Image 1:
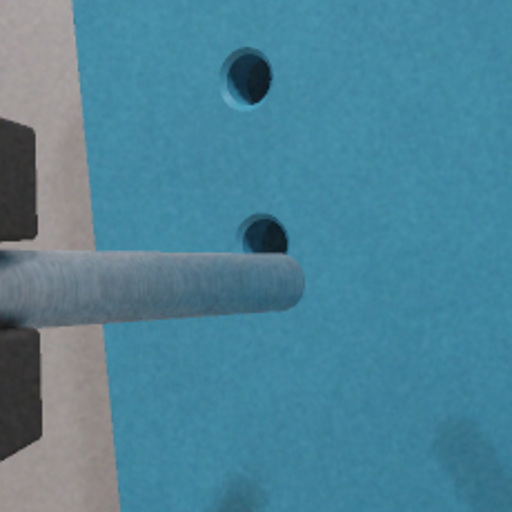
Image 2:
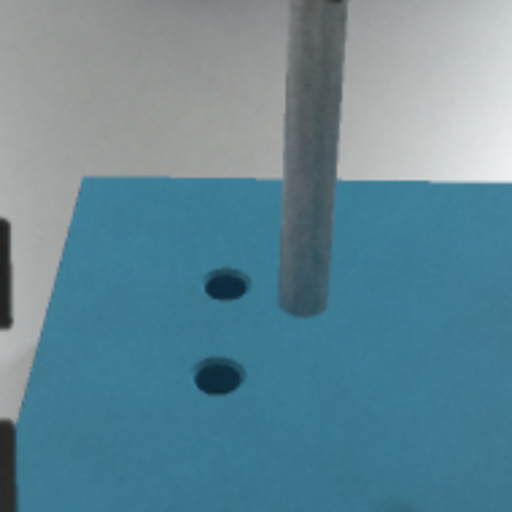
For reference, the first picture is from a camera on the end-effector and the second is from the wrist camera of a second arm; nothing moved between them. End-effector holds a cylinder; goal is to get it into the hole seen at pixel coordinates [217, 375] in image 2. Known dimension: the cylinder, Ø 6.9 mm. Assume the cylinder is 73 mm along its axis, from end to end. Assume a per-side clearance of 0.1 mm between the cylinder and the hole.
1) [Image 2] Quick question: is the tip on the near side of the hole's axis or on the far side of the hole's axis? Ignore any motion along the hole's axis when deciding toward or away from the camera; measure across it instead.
Near side

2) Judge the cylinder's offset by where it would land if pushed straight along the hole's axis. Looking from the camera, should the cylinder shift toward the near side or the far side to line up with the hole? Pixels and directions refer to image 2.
Far side

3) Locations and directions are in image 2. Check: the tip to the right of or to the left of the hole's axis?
Right
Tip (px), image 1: [279, 282]
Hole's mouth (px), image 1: [261, 244]
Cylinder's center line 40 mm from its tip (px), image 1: [73, 288]
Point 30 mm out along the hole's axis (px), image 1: [136, 253]
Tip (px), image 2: [303, 302]
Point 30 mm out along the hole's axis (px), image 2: [214, 212]
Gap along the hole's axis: 18.7 mm
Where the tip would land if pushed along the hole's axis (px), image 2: [299, 400]
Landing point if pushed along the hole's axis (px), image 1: [346, 274]
